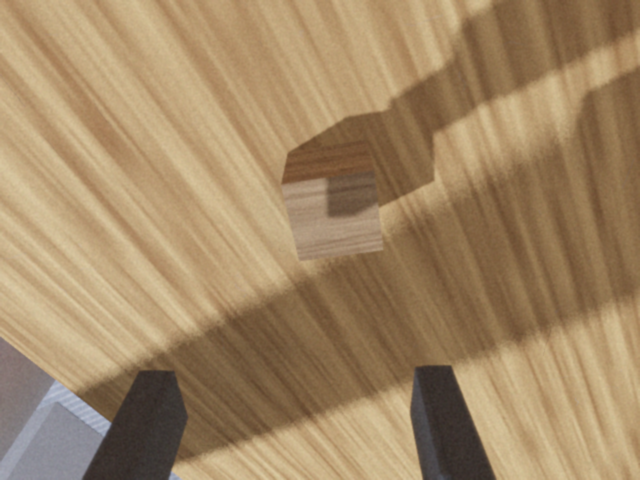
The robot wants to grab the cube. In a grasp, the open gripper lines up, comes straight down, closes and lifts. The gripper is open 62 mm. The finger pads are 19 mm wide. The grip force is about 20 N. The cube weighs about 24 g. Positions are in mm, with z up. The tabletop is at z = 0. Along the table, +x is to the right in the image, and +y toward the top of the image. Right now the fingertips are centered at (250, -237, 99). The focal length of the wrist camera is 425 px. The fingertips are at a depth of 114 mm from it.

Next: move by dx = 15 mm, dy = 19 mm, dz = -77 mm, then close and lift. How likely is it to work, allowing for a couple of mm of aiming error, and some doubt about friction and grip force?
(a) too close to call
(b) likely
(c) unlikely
b

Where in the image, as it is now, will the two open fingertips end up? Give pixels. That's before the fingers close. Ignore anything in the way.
(265, 203) and (419, 199)

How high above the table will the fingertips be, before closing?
22 mm
